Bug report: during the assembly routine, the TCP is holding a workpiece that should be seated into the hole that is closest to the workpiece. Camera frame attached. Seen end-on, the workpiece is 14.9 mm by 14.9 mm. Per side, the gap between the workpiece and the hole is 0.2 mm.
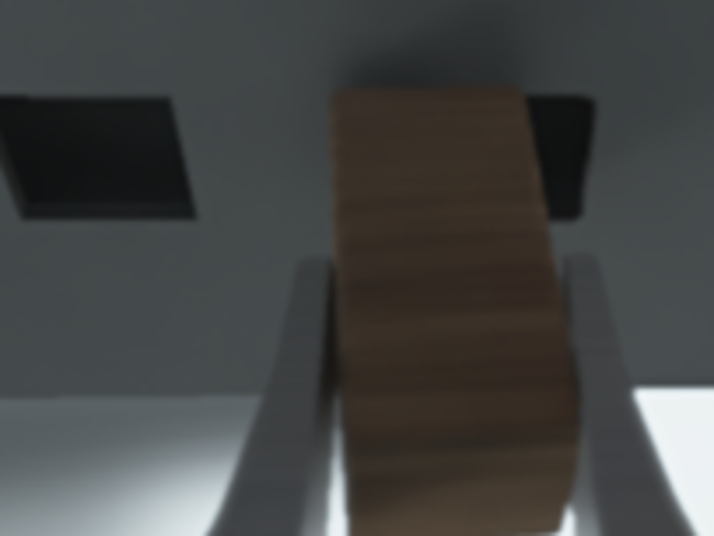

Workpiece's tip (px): (424, 155)
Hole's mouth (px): (497, 162)
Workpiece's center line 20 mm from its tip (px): (447, 364)
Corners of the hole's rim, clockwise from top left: (401, 94), (599, 95), (582, 222), (405, 223)
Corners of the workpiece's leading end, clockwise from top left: (327, 89), (525, 85), (509, 213), (331, 219)
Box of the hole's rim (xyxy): [401, 94, 599, 223]
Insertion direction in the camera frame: [-0.05, -0.76, 0.65]
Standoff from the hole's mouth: 0.8 mm
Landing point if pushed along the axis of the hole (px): (424, 148)
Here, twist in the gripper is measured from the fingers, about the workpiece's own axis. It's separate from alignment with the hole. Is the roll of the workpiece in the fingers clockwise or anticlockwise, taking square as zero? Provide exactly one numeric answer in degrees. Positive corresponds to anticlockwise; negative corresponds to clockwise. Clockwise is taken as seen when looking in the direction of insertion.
-3
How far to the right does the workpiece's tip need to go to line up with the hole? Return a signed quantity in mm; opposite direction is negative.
5.9
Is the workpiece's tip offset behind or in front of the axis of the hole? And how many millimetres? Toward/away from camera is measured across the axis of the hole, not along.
1.8 mm in front
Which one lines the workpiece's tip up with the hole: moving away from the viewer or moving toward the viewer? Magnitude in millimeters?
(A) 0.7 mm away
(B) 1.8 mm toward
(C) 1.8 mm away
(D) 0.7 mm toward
C
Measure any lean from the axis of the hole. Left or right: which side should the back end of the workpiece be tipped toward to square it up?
Left
